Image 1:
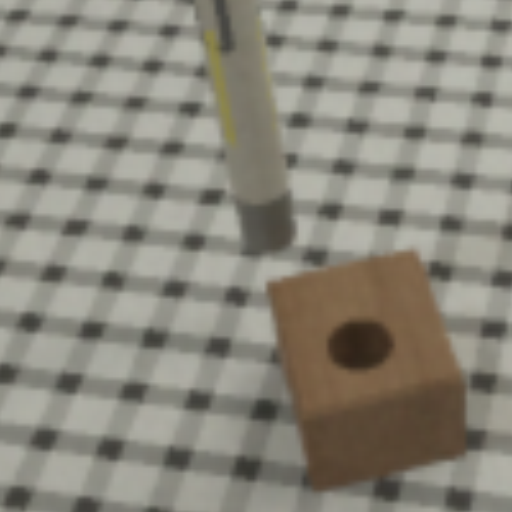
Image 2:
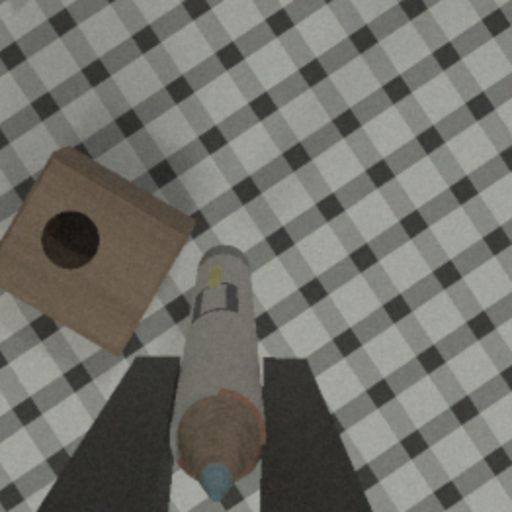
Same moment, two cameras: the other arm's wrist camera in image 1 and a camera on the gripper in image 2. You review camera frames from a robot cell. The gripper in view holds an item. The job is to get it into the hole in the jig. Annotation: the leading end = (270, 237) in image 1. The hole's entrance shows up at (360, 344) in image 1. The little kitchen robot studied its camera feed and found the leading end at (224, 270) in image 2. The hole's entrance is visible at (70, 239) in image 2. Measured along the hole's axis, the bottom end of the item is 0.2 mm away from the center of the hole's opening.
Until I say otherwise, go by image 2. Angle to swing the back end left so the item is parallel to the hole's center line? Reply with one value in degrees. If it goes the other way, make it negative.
+1

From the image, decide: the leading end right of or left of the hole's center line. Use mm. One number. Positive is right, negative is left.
+32

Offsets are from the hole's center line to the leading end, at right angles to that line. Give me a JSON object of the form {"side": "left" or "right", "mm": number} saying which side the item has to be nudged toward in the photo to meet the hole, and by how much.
{"side": "left", "mm": 32}

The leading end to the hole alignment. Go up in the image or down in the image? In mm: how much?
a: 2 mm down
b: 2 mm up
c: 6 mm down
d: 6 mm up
d

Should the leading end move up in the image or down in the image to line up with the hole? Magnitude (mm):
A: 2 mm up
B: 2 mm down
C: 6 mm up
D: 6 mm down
C

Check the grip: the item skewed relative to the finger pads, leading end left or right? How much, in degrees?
left, 2°
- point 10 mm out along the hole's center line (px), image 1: (356, 309)
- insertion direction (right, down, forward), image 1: [0.05, 0.67, 0.74]
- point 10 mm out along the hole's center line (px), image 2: (63, 246)
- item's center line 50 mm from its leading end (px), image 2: (222, 314)
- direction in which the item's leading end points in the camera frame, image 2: [-0.03, 0.03, 1.00]
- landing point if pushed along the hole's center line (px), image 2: (224, 270)
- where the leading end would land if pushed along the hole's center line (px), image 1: (270, 238)

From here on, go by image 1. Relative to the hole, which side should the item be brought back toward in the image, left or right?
Right

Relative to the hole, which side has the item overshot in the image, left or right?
Left
